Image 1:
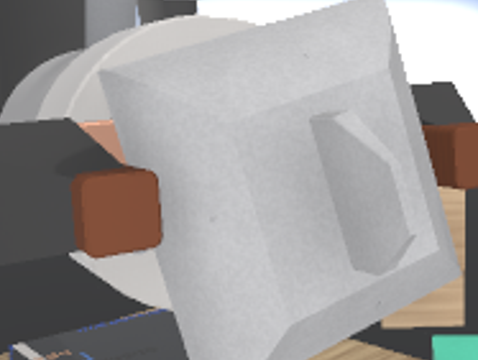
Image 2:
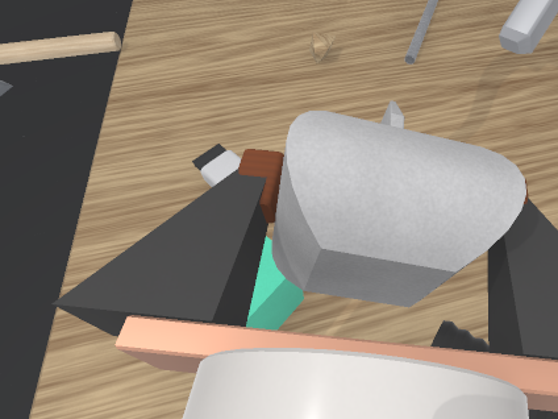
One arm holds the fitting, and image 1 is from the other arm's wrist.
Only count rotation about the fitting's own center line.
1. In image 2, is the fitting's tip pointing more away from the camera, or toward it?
away
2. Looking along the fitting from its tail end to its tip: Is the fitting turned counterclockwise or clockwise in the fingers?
clockwise
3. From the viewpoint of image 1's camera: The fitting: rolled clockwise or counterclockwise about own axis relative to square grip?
counterclockwise
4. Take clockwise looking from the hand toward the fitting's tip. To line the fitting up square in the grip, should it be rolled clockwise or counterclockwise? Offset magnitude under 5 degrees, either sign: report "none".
counterclockwise
